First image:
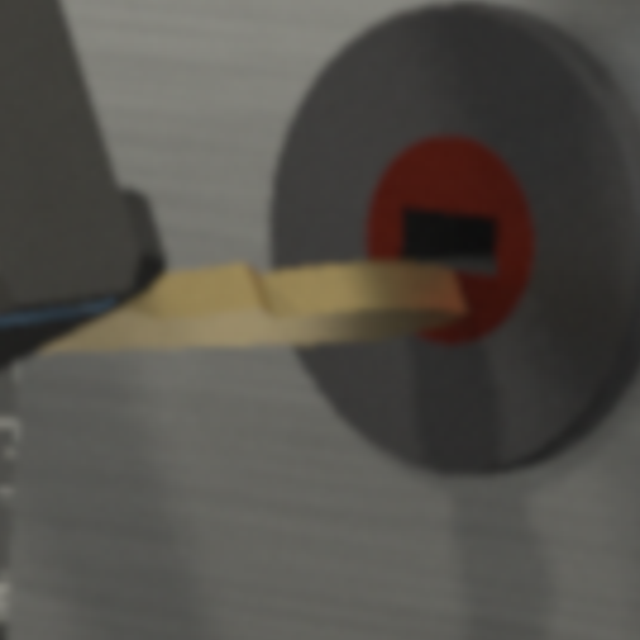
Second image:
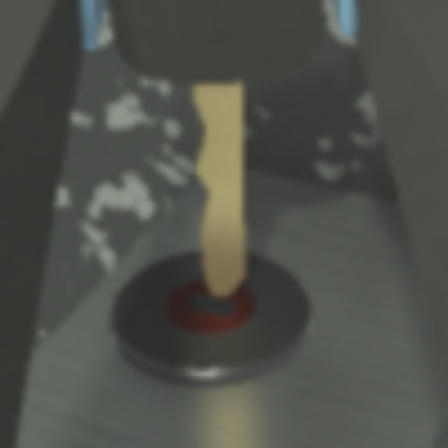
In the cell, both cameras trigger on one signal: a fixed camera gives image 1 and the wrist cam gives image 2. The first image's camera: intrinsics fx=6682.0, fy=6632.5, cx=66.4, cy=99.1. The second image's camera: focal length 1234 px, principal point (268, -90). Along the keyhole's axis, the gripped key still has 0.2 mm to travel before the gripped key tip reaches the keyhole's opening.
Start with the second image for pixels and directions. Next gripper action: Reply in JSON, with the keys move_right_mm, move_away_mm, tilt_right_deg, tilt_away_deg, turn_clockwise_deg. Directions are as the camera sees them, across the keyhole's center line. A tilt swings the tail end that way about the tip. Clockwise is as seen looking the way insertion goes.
{"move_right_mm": -1.4, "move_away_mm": -3.1, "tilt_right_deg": -1, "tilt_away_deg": 2, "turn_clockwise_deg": 27}
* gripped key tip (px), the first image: (447, 297)
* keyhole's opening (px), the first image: (449, 239)
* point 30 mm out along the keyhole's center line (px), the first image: (114, 264)
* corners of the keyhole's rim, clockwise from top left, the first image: (402, 204), (499, 216), (497, 275), (399, 263)
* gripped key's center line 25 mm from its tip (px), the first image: (159, 306)
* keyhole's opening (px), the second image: (210, 305)
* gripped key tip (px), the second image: (220, 289)
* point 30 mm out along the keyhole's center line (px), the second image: (204, 111)
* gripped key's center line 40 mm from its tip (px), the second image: (217, 35)
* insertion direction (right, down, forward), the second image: [0.01, 0.95, 0.32]
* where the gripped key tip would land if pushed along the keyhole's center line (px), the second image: (220, 291)
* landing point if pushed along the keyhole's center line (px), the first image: (449, 297)
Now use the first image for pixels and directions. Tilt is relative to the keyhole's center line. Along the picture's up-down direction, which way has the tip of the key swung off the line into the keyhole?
Downward
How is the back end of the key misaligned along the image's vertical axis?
Tilted up
